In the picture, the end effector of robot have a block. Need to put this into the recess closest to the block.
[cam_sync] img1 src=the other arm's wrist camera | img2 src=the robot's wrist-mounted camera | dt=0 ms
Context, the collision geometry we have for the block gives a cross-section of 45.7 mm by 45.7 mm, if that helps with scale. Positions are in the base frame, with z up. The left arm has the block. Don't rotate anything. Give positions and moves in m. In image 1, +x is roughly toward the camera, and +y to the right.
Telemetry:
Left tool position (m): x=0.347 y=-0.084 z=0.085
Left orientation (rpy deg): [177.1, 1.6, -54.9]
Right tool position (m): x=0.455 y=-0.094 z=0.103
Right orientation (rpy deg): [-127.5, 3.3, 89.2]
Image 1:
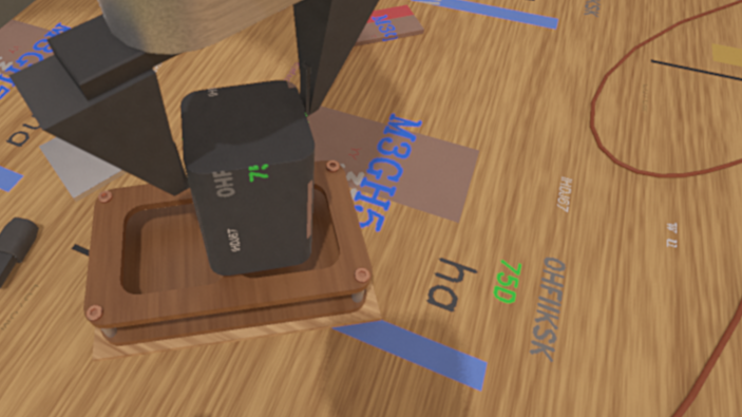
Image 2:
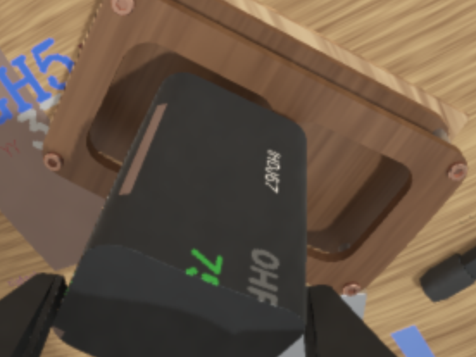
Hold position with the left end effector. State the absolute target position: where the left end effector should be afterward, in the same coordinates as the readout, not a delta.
x=0.347 y=-0.084 z=0.085

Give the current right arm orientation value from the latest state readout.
[-127.5, 3.3, 89.2]

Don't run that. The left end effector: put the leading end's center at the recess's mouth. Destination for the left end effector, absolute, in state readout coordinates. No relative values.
x=0.346 y=-0.072 z=0.083
